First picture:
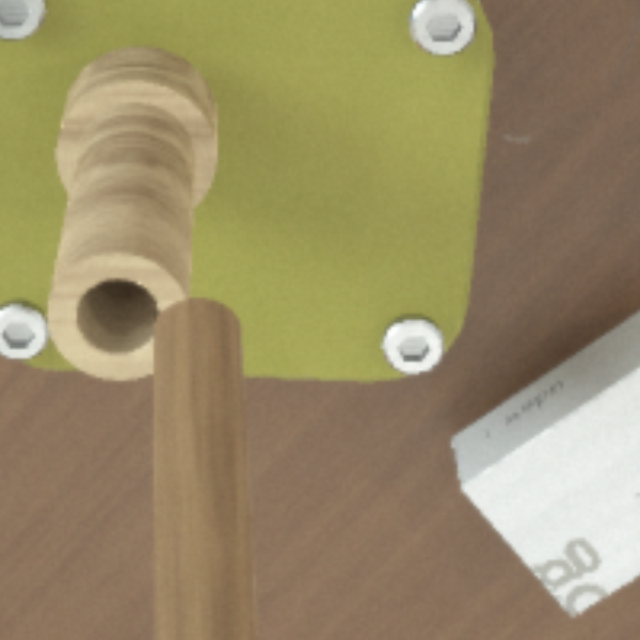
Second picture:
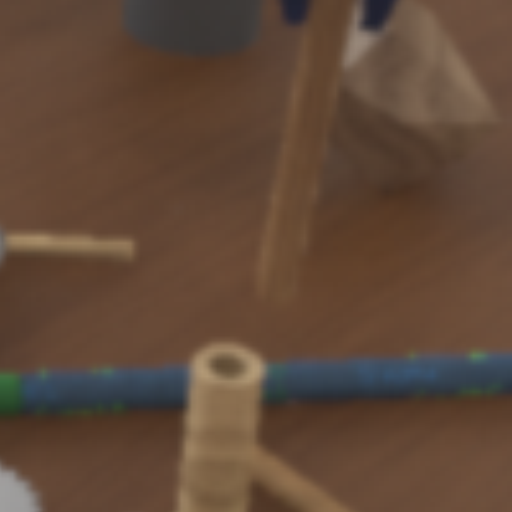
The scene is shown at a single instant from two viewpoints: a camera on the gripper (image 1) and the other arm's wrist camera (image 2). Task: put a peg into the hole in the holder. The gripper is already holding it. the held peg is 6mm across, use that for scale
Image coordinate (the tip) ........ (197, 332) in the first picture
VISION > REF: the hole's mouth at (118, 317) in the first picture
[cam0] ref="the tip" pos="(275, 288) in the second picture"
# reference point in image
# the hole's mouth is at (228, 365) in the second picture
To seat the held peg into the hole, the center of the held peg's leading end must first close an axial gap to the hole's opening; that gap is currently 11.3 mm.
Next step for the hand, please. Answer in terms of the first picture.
Tilt the peg's tail end 3° left and 13° toward the camera, pivoting on its tip. Shift the peg 5.7 mm left and 5.0 mm away from the camera. Then slide it straight in.
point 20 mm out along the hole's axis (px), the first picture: (102, 453)
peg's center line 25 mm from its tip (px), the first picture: (205, 606)
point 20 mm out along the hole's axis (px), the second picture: (241, 252)
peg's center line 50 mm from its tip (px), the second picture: (328, 23)
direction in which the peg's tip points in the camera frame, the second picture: [-0.11, 0.71, 0.70]
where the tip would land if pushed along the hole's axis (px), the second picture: (267, 351)
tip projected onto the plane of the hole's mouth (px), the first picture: (199, 263)
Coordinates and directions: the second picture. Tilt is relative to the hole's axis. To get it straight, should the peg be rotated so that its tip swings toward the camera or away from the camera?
Toward the camera
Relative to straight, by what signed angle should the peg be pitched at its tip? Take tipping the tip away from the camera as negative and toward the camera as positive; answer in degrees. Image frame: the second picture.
+13°
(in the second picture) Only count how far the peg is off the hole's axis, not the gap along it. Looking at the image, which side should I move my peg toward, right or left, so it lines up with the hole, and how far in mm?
Left, 5.6 mm
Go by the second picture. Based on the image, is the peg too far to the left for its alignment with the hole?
No
